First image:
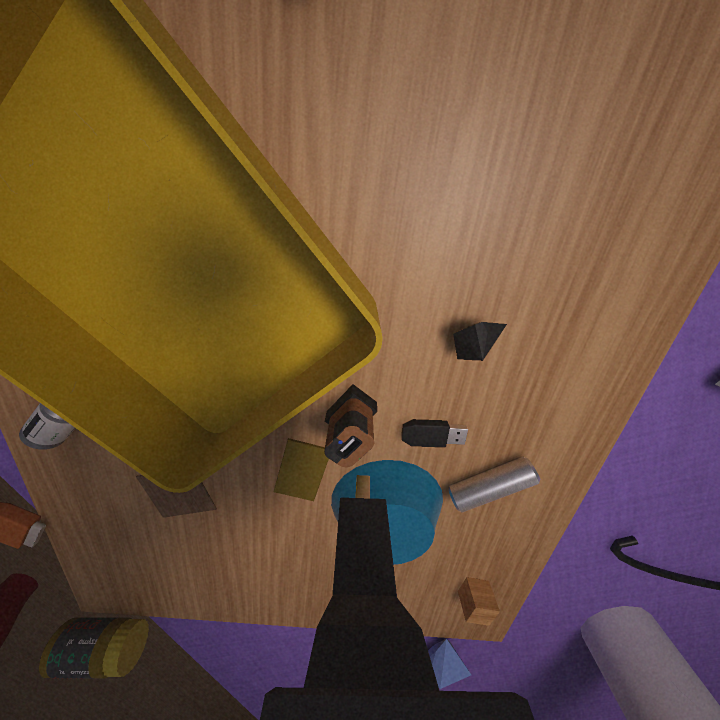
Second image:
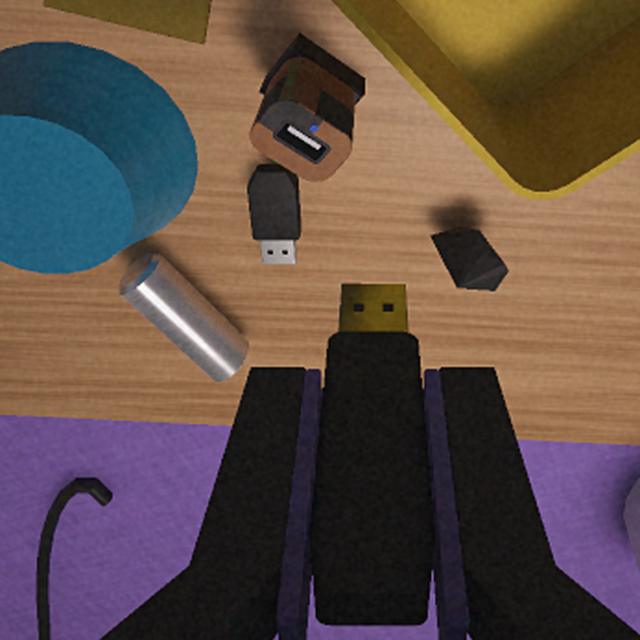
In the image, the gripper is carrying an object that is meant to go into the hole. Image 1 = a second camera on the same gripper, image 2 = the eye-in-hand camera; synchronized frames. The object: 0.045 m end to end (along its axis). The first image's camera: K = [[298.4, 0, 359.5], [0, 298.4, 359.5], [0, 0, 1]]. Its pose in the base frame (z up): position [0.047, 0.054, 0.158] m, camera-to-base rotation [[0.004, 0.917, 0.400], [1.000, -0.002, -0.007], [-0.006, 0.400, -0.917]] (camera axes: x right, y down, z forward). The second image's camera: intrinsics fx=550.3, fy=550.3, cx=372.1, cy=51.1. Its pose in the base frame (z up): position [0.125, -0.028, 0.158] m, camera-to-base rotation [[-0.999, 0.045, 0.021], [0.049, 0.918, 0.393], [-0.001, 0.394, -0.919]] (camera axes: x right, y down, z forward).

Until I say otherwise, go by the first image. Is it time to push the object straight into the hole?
No. Twist the object 38° clockwise, as seen from its rear end. Shift the object 6 mm left and 18 mm farther from the camera. Then push it straight in.
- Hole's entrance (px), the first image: (348, 447)
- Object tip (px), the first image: (362, 488)
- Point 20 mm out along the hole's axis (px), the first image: (346, 478)
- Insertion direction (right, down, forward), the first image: [0.01, -0.40, 0.92]
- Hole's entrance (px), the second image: (301, 142)
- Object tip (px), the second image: (373, 291)
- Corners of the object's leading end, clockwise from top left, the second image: (341, 282), (405, 282), (405, 301), (341, 300)
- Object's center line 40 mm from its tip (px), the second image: (371, 550)
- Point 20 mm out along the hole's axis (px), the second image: (291, 191)
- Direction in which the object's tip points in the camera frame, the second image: [0.01, -0.37, 0.93]
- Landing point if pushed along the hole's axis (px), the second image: (373, 161)
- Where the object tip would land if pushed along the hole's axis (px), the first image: (362, 417)
